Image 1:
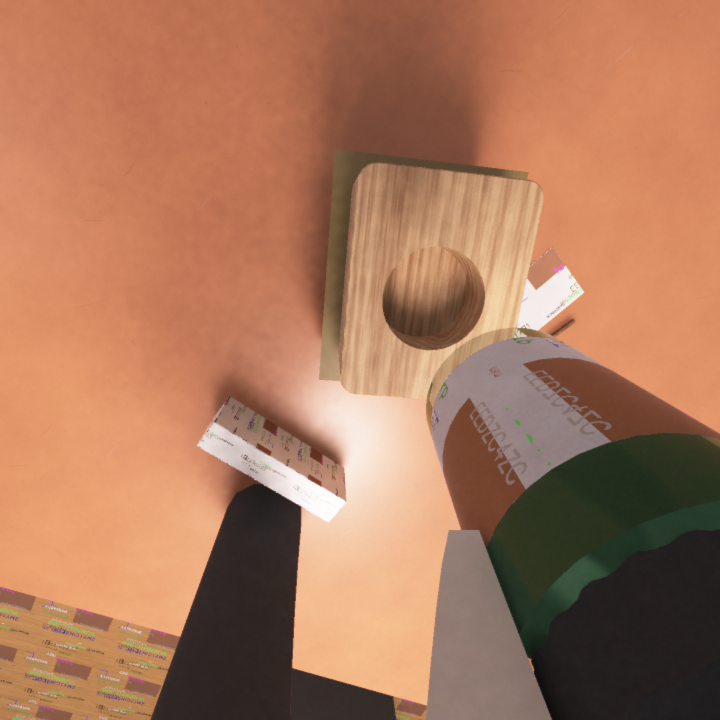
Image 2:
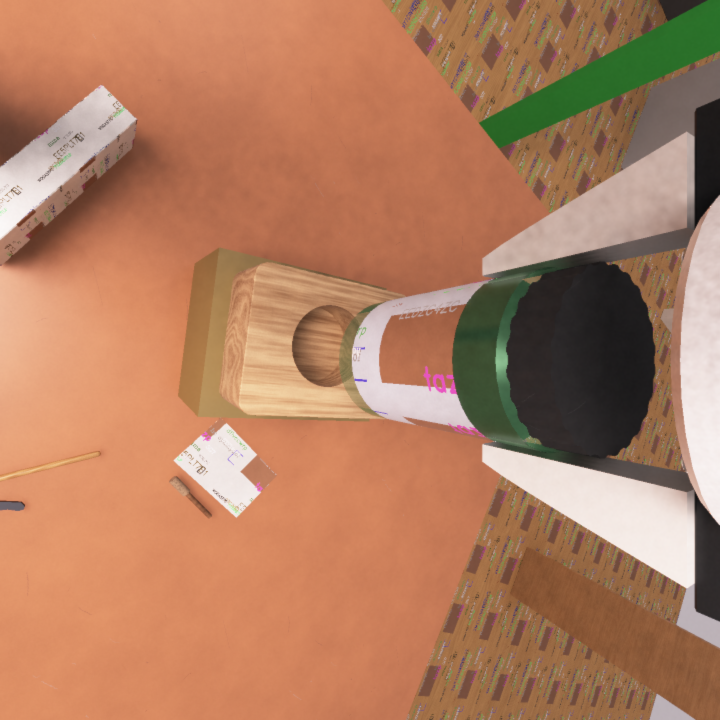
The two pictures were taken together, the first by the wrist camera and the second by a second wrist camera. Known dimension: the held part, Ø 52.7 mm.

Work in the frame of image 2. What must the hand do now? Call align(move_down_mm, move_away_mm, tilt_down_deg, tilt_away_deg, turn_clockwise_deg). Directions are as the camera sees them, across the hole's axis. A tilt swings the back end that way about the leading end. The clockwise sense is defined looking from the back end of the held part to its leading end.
align(-3.7, 18.5, 5, 1, 0)
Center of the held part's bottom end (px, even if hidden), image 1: [504, 403]
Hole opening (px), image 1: [433, 300]
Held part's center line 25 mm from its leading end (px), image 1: [534, 441]
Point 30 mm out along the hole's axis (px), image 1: [449, 311]
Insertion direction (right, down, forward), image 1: [-0.07, -0.31, 0.95]
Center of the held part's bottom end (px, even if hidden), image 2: [386, 360]
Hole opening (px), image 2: [330, 346]
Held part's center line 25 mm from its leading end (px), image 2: [422, 360]
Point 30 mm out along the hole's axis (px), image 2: [353, 348]
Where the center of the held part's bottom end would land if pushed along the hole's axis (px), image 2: [304, 348]
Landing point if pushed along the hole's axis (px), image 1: [435, 334]
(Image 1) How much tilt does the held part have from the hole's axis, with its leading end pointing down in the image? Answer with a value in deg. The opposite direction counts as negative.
0
